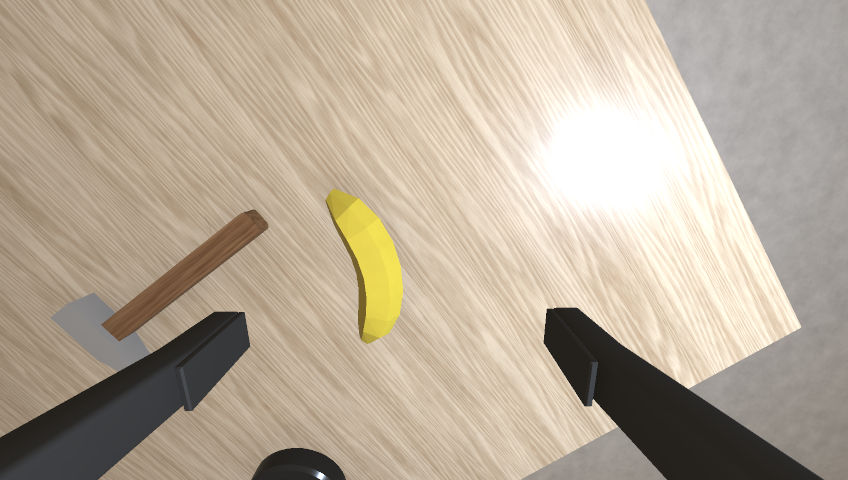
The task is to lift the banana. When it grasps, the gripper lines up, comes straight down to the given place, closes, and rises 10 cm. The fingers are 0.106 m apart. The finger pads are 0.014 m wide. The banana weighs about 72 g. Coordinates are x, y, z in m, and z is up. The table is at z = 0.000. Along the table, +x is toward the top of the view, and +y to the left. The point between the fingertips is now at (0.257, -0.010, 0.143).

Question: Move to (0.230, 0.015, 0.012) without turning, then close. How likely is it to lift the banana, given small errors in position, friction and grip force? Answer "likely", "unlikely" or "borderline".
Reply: likely

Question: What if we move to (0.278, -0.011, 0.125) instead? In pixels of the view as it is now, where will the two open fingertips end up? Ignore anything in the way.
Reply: (266, 259) and (536, 256)

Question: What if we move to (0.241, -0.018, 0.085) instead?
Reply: (322, 302) and (518, 299)

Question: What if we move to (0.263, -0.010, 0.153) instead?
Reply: (230, 330) and (556, 326)

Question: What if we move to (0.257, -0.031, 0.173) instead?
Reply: (267, 388) and (664, 383)
